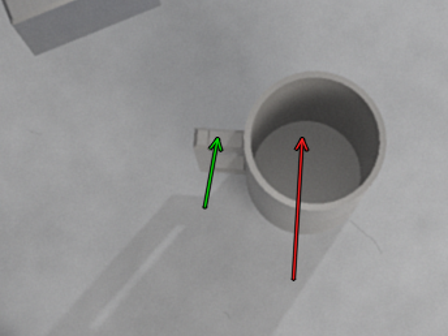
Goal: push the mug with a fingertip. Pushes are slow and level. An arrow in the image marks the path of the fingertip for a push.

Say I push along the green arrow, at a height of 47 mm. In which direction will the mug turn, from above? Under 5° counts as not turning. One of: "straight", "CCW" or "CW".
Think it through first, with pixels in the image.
The push goes from [204, 207] to [217, 138].
In the image, it goes mostly up.
The center of mass is at [298, 160].
The push's line passes left of the center of mass.
Pushing up, left of the center of mass, turns it clockwise.
Answer: CW
